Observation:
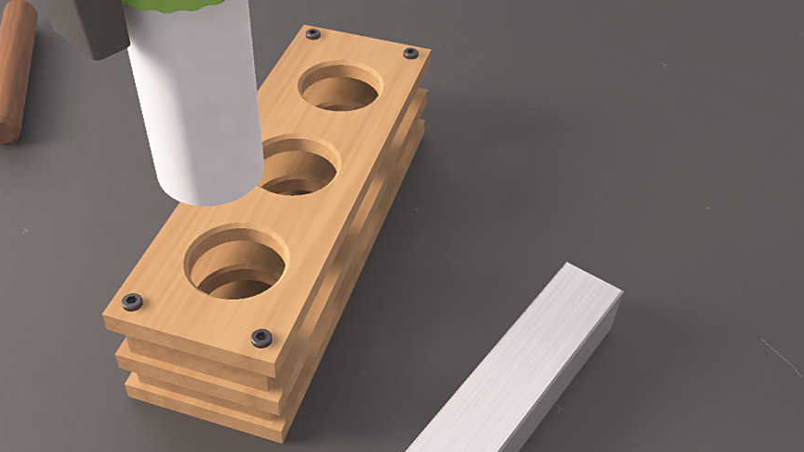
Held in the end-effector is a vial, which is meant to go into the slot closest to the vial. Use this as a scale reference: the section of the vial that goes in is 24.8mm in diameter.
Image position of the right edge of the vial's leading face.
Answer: (258, 164)

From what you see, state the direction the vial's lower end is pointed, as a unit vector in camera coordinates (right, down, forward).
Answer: [-0.01, 0.63, 0.77]

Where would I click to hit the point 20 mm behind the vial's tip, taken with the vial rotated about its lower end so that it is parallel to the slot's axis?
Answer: (200, 100)

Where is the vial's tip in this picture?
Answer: (211, 170)

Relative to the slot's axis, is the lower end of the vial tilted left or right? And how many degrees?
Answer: right, 1°

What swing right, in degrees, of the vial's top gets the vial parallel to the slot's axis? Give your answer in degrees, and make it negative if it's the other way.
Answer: 1

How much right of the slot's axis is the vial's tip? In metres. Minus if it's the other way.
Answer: -0.003

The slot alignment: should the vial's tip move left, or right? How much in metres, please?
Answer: right, 0.003 m

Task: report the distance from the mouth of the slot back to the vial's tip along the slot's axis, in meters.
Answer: 0.032 m

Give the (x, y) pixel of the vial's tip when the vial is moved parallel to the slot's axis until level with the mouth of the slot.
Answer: (225, 263)

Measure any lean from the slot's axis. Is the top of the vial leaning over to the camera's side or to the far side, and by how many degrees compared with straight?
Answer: To the camera's side, 3 degrees.

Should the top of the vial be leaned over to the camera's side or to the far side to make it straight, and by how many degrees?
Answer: To the far side, 3 degrees.

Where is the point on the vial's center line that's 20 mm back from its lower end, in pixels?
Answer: (200, 104)

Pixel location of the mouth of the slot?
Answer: (236, 259)

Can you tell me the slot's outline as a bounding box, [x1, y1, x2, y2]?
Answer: [187, 225, 285, 296]

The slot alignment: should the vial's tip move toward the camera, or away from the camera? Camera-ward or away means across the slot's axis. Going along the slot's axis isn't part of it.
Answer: away

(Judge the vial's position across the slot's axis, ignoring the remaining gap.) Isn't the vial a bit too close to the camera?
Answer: Yes
